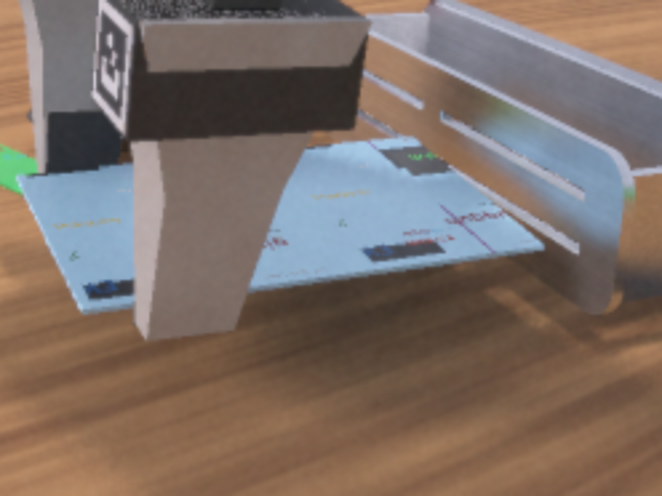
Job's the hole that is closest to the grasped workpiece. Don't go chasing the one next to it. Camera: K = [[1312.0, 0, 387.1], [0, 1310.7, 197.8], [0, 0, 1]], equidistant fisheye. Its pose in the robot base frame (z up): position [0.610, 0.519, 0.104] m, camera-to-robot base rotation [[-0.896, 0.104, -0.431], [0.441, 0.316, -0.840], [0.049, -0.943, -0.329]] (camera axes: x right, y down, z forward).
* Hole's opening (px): (502, 201)
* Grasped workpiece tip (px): (474, 188)
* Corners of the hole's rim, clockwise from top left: (440, 160), (574, 243), (573, 250), (440, 166)
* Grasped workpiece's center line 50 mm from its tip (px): (237, 216)
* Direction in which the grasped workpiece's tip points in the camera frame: [0.90, -0.10, 0.43]
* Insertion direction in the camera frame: [0.90, -0.10, 0.43]
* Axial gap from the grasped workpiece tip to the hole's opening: 0.0058 m
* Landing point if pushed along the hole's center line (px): (498, 185)
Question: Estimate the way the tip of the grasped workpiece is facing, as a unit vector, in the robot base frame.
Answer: [-1.00, 0.00, 0.00]
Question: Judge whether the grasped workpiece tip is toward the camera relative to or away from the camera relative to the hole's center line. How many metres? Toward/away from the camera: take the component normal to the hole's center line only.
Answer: Away, 0.0006 m
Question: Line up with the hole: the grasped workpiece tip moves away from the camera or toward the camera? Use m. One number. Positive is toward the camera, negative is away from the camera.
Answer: 0.0006
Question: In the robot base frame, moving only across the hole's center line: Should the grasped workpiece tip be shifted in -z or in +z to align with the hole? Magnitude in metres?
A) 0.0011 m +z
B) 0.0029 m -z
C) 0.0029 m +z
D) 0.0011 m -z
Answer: B
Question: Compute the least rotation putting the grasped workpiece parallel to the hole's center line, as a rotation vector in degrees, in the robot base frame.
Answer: [0, 0, 0]
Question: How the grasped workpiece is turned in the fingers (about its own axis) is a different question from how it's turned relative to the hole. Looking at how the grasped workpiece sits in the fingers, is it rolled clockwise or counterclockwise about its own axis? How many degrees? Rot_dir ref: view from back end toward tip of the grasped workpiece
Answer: 0 degrees
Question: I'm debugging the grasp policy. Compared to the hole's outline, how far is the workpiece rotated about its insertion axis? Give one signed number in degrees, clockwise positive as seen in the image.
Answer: 6°
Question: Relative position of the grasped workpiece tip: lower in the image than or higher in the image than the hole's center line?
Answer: Higher
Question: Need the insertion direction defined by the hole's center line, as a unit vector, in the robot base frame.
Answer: [-1.00, 0.00, 0.00]
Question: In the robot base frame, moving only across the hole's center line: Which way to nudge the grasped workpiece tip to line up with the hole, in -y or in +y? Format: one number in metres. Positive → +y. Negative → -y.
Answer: 0.0018
